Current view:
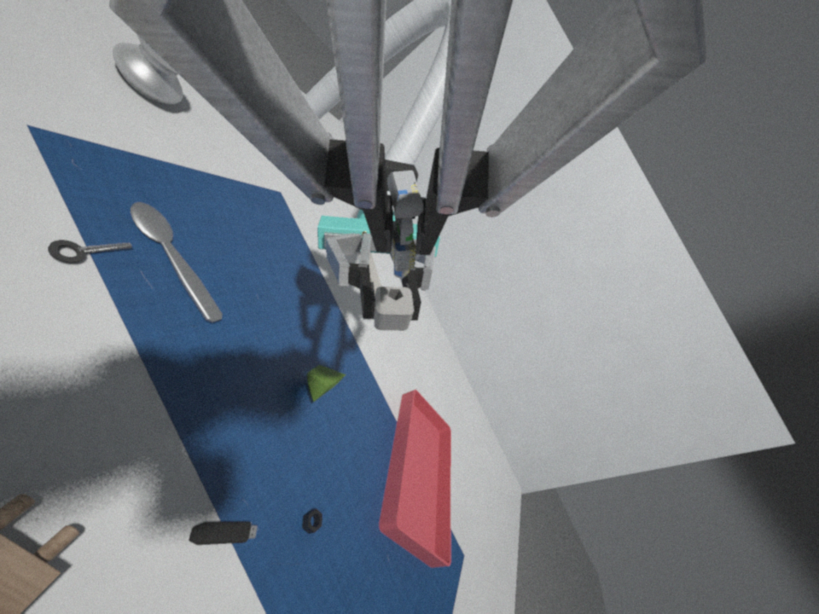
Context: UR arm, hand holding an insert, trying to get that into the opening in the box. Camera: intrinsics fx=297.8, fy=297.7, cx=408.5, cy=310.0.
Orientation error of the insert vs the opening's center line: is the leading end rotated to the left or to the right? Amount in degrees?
Right, 5°

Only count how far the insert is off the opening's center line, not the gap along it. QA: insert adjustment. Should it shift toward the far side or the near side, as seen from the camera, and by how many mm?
Far side, 3.2 mm

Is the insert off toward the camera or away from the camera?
toward the camera

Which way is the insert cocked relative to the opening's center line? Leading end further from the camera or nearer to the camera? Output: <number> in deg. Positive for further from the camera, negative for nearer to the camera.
11

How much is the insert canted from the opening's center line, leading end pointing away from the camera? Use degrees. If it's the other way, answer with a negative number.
11

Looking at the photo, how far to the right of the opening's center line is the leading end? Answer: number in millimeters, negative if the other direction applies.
0.6
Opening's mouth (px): [395, 294]
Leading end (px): [400, 275]
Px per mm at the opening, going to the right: 1.5
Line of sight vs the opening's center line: 41°
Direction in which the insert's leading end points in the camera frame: [-0.06, 0.46, 0.88]
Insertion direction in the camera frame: [-0.17, 0.60, 0.78]
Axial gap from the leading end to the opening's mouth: 21.8 mm
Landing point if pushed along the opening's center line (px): [395, 297]
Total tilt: 12°
